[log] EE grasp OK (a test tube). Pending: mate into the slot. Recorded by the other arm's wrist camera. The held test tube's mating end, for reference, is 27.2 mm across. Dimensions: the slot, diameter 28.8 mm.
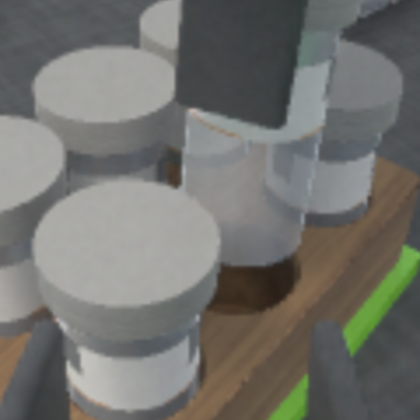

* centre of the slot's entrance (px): (234, 266)
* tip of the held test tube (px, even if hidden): (238, 231)
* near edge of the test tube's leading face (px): (236, 265)
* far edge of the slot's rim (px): (238, 225)
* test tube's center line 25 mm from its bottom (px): (253, 133)
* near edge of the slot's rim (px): (230, 311)
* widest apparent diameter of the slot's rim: 124 px
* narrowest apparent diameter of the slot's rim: 86 px
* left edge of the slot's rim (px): (172, 261)
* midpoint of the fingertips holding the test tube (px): (258, 67)
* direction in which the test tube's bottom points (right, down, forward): [-0.09, 0.72, 0.68]
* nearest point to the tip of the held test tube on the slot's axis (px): (237, 231)
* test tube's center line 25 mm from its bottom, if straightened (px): (246, 139)
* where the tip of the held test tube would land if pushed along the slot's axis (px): (235, 266)
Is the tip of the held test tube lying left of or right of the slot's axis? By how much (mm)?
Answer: 0 mm
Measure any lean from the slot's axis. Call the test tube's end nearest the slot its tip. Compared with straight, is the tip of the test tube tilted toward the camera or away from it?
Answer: The tip is tilted 5° toward the camera.
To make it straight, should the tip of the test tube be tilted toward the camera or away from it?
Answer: The tip should be tilted 5° away from the camera.
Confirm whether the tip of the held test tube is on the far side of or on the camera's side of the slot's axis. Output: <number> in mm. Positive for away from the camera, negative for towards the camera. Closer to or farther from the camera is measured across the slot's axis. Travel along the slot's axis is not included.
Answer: 0
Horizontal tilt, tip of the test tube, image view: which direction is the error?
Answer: Left
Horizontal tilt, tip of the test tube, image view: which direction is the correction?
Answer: Right
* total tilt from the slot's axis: 6 degrees
